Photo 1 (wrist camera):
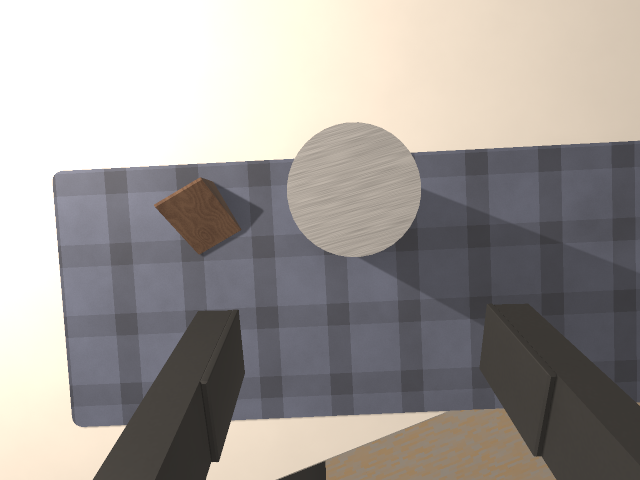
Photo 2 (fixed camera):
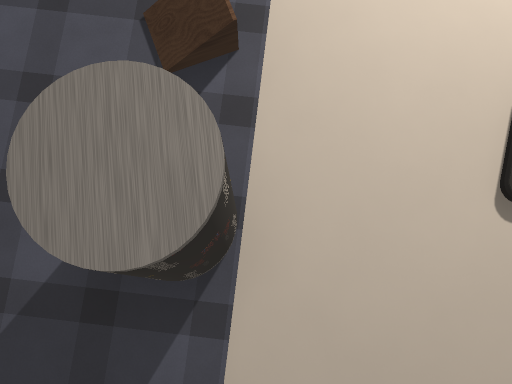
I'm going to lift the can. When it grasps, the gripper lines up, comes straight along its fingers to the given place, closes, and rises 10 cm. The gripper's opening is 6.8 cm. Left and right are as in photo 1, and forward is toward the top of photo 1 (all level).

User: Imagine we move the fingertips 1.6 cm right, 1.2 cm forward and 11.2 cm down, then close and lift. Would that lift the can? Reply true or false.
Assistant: false
